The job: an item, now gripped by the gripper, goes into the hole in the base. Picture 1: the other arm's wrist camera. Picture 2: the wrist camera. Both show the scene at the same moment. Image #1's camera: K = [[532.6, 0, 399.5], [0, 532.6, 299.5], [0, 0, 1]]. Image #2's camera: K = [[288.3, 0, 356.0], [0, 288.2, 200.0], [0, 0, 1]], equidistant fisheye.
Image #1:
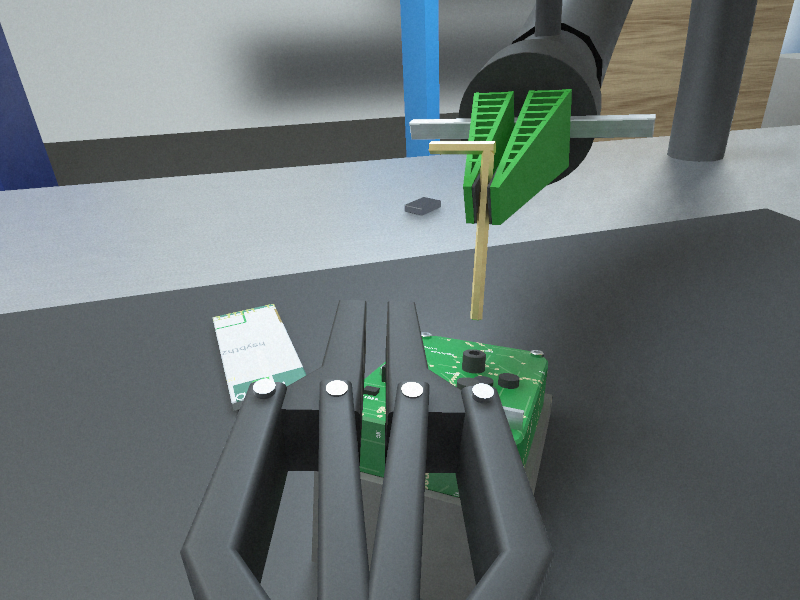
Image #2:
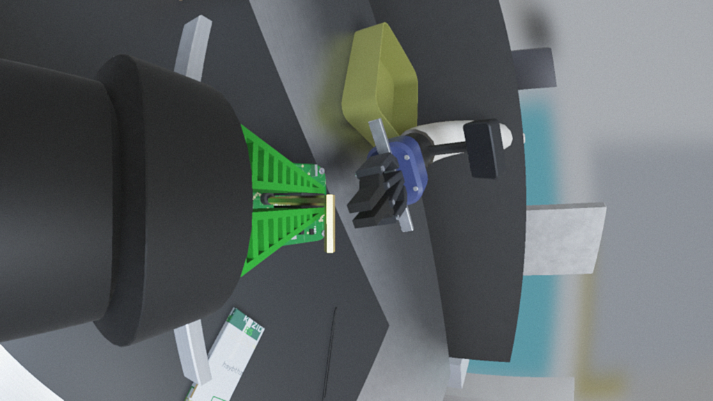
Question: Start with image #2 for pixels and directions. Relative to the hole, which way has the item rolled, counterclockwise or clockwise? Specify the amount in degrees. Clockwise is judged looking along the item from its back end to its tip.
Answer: Can't tell exactly from this view: probably between 34° clockwise and 5° counterclockwise. A closer look or another angle would help.
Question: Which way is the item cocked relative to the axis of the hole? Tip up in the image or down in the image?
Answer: up
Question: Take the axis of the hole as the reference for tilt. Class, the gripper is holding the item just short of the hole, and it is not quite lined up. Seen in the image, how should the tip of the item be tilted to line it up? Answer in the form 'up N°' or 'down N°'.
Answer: down 2°
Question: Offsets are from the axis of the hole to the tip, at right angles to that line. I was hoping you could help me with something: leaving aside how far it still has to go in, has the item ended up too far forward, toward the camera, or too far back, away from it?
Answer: forward
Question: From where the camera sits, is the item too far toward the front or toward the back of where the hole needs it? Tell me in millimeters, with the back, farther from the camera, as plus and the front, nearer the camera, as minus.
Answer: -6 mm
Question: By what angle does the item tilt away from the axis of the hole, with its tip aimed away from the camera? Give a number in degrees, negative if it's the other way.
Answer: +5
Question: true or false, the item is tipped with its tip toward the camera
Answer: false
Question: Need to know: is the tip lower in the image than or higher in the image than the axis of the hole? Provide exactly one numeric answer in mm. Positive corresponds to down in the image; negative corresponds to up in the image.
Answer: +1
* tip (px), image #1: [476, 319]
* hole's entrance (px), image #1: [474, 352]
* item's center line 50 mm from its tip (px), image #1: [485, 191]
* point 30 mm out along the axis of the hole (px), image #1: [481, 278]
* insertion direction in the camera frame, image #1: [-0.05, 0.97, 0.25]
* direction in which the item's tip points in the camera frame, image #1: [-0.05, 0.99, 0.16]
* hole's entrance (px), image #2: [270, 198]
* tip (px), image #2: [271, 200]
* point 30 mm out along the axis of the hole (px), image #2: [293, 196]
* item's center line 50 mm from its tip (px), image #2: [310, 200]
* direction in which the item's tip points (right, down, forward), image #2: [-0.64, 0.00, 0.76]
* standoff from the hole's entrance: 12 mm
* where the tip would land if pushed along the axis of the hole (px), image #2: [262, 201]
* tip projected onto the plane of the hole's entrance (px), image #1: [473, 347]
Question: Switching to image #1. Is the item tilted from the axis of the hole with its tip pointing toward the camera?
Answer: yes
